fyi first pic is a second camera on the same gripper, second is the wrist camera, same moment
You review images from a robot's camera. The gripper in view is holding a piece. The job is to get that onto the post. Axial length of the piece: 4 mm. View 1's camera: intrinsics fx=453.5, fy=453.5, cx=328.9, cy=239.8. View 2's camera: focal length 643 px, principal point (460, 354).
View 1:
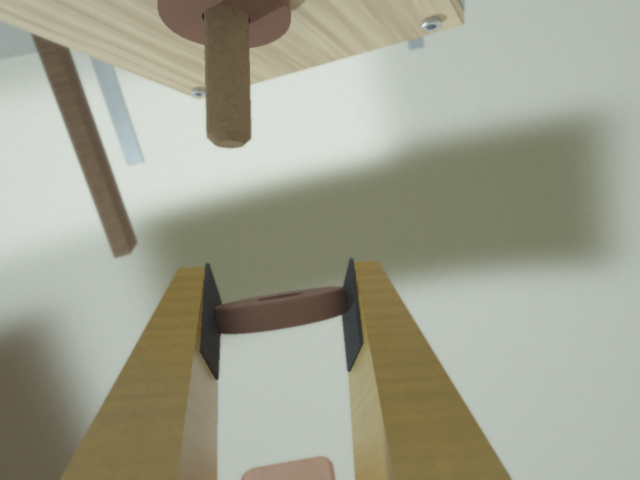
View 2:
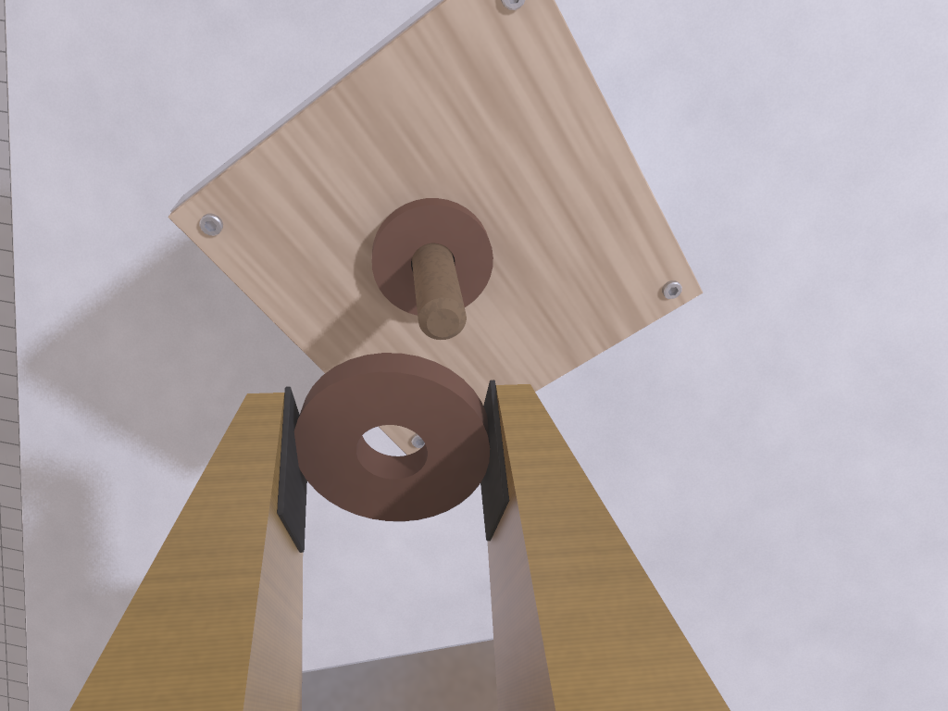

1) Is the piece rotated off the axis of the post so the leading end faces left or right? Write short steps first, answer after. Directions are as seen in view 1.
Leading end at (280, 296)
10 mm back along its center line: (288, 352)
If it were straight, that would be at (281, 352)
The difference has a component of 6.4 px right
At about 5.63 px/mm, that's 6.4 / 5.63 = 1.1 mm
Its tail end leans asin(1.1 / 10) = 6° that way, so its leading end points left
Answer: left

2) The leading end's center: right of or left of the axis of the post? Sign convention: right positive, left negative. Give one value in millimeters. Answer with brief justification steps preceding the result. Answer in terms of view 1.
Leading end at (280, 296), post at (229, 144)
Gap along the axis ≈ 27.5 mm
Pushed straight on, it lands at (275, 145)
Its miss has a component of 46.6 px right
Scale that way ≈ 5.6 px/mm
Offset = 46.6 / 5.6 = 8.3 mm
Answer: 8.3

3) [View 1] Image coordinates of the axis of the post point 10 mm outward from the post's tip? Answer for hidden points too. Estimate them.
(230, 199)

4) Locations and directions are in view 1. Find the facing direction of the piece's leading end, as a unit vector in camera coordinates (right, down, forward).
[-0.15, -0.99, 0.04]

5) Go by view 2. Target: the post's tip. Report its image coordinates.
(443, 323)

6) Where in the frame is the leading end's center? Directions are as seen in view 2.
(395, 430)

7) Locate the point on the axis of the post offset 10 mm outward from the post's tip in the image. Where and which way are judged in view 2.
(448, 356)

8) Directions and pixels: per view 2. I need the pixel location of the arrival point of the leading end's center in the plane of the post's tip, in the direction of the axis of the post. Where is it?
(391, 321)
